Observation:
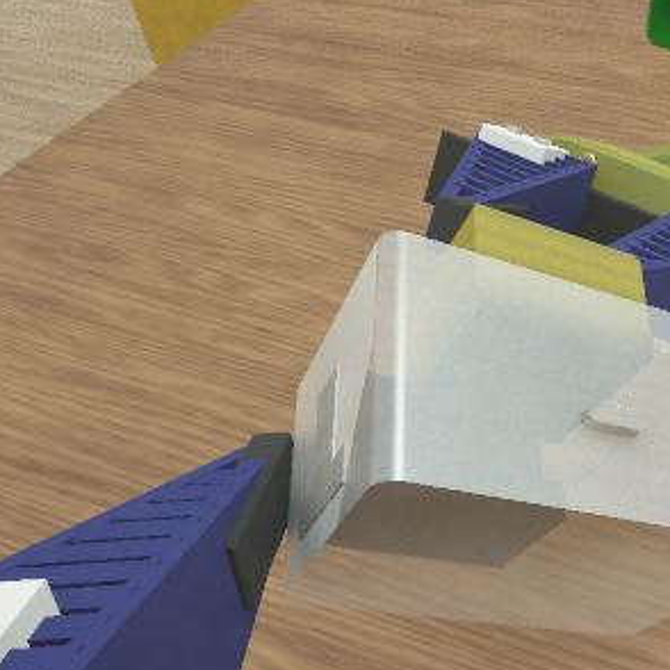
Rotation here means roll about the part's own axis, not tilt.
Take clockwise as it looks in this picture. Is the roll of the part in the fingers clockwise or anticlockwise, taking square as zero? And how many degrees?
Clockwise, 31°

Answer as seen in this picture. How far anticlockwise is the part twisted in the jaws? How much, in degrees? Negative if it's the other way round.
-31

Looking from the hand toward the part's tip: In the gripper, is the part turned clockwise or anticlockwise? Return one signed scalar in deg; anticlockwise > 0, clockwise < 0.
-31
